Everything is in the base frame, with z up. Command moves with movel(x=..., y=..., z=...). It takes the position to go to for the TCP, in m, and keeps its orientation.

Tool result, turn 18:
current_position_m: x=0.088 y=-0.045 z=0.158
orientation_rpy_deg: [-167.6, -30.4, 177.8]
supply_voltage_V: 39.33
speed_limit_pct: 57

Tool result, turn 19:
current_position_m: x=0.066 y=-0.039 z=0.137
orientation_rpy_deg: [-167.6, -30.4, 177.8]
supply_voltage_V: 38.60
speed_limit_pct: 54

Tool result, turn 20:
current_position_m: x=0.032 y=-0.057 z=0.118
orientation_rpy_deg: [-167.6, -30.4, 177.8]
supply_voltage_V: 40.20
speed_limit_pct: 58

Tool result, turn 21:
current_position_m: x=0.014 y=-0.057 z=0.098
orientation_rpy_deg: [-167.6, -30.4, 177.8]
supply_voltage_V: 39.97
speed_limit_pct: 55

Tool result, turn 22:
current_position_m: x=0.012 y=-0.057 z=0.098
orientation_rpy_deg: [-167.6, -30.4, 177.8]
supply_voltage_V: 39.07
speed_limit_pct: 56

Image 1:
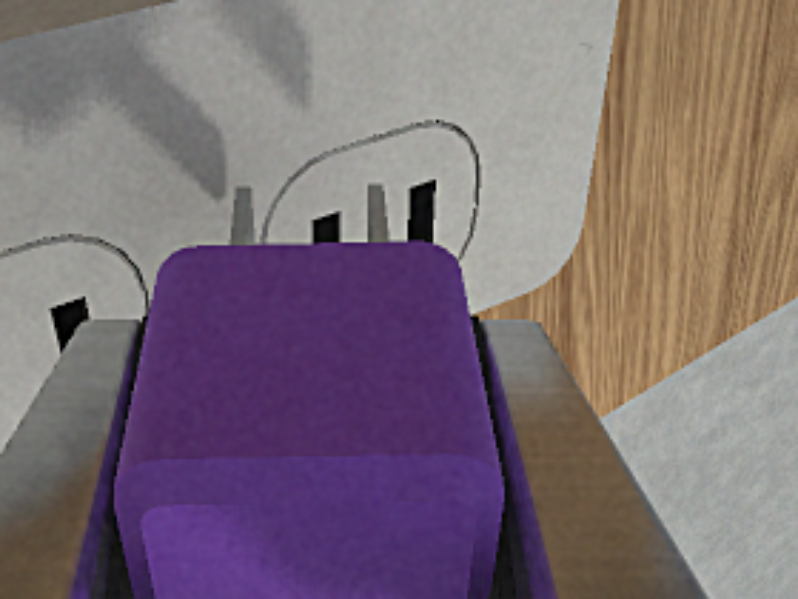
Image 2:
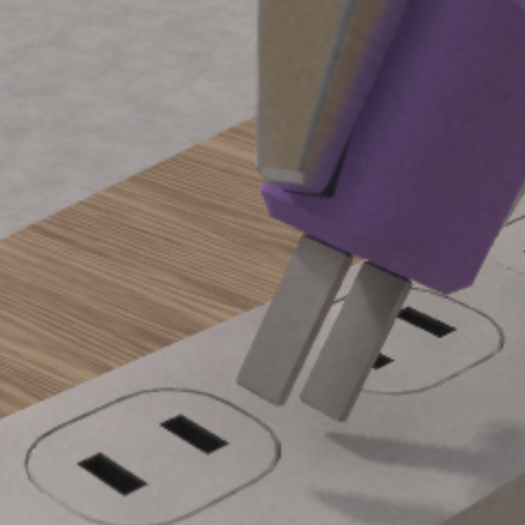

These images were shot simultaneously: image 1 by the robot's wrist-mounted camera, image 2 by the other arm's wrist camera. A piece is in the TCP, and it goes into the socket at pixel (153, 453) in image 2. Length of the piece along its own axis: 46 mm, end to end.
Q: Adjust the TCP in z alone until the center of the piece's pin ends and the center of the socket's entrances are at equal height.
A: movel(x=0.012, y=-0.057, z=0.092)

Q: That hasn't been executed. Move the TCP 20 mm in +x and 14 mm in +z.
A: movel(x=0.032, y=-0.057, z=0.112)

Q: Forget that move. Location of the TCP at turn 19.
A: x=0.066 y=-0.039 z=0.137
